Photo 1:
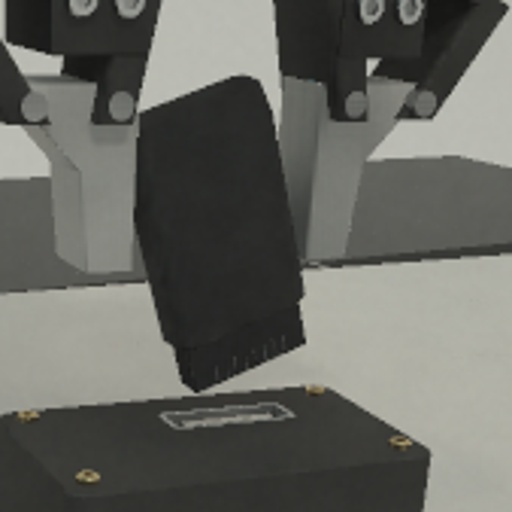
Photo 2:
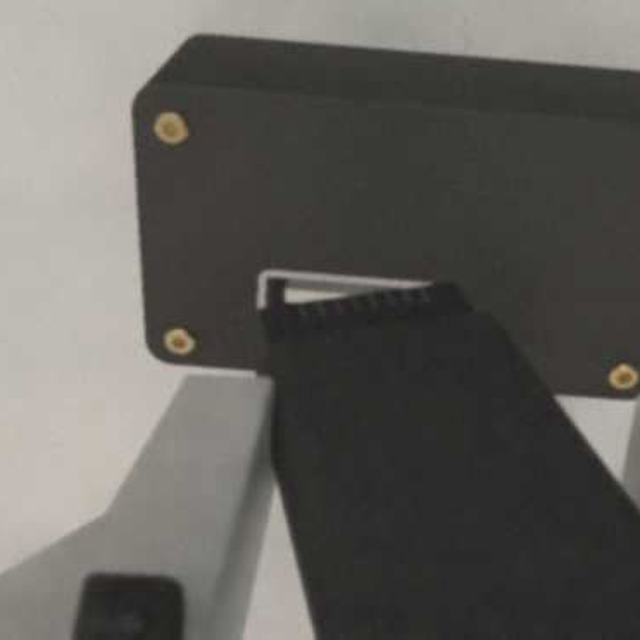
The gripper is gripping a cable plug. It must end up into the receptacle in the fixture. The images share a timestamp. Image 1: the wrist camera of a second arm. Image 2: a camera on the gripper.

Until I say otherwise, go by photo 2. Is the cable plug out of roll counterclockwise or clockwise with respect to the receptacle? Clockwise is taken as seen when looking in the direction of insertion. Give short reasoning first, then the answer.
Across its tip, its midline runs from (257, 330) to (453, 302)
Matched to the receptacle, that would run from (257, 326) to (453, 306)
So it's rolled about 2° counterclockwise
=> Counterclockwise
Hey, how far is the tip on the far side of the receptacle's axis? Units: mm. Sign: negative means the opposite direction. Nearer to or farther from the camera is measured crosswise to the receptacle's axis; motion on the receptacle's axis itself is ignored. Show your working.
Photo 2: tip at (359, 315), receptacle at (355, 304)
Photo 1: tip at (244, 363), receptacle at (227, 415)
Let g be the gap along the axis, d the offset away from photo 2's camera, and s the offset to the right in photo 2
s ≈ 0.7 mm
In photo 2 it looks 1.3 mm out along the axis: 0.56 g + 0.83 d = 1.3
In photo 1 it looks 10.2 mm out along the axis: 0.95 g + 0.3 d - 0.14 s = 10.2
Solving: g = 13.1 mm, d = -7.3 mm
=> -7.3
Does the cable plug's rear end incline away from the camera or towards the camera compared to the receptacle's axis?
Towards
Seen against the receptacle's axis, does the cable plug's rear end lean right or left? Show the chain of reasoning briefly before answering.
Tip at (359, 315)
30 mm back along its center line: (442, 487)
If it were straight, that would be at (335, 506)
The difference has a component of 103.8 px right
At about 10.93 px/mm, that's 103.8 / 10.93 = 9.5 mm
Its rear end leans asin(9.5 / 30) = 18° that way, so its tip points left
=> Right
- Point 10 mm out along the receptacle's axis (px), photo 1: (231, 367)
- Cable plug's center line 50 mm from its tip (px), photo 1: (190, 110)
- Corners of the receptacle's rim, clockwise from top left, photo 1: (163, 415), (274, 404), (291, 415), (177, 427)
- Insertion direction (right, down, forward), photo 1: [-0.05, 0.92, 0.39]
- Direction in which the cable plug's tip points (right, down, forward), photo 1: [0.23, 0.81, 0.54]
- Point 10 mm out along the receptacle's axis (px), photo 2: (349, 347)
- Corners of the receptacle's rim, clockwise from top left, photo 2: (265, 275), (447, 290), (442, 332), (264, 317)
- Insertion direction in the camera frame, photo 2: [0.02, -0.42, 0.91]
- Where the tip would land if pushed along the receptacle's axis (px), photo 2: (366, 260)
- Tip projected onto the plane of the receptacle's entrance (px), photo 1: (239, 428)
